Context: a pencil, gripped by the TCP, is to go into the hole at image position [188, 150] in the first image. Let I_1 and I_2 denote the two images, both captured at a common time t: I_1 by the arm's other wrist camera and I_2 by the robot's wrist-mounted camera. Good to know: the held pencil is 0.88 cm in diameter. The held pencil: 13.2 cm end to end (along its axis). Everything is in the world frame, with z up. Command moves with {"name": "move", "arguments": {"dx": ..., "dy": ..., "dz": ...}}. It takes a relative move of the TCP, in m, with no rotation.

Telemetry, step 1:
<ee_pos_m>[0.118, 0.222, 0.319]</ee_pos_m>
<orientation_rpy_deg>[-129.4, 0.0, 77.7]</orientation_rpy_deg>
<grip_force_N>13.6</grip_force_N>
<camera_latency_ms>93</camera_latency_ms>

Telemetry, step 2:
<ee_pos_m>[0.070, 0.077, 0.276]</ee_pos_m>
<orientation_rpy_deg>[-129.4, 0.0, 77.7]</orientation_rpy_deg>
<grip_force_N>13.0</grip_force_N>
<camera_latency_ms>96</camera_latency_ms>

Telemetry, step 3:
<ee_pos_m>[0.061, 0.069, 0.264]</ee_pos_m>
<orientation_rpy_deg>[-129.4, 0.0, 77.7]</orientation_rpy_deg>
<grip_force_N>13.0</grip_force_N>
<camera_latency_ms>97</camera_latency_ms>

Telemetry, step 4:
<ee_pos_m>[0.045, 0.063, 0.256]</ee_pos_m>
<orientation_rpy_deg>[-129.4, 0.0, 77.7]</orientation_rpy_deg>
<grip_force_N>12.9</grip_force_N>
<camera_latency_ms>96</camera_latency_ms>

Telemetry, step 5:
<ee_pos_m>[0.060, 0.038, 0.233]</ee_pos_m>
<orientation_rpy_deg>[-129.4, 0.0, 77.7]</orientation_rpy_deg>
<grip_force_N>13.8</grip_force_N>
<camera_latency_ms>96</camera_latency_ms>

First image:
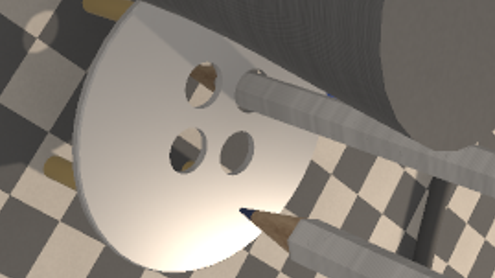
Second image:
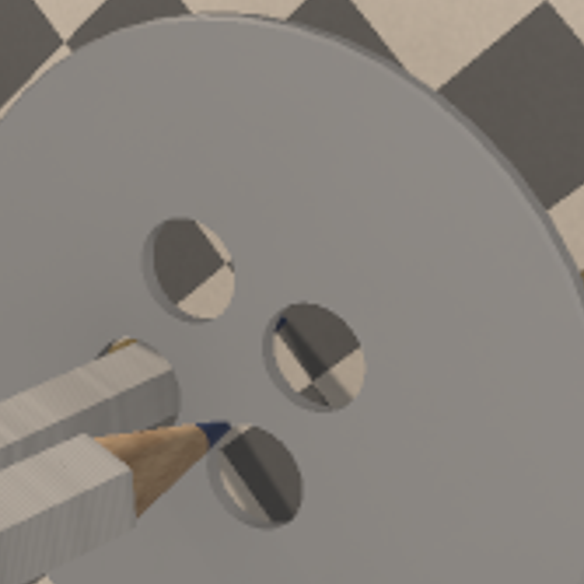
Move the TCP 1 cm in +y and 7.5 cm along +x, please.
{"name": "move", "arguments": {"dx": 0.075, "dy": 0.010, "dz": 0.000}}
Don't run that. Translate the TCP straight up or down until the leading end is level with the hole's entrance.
{"name": "move", "arguments": {"dx": 0.000, "dy": 0.000, "dz": -0.024}}
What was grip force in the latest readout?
13.8 N
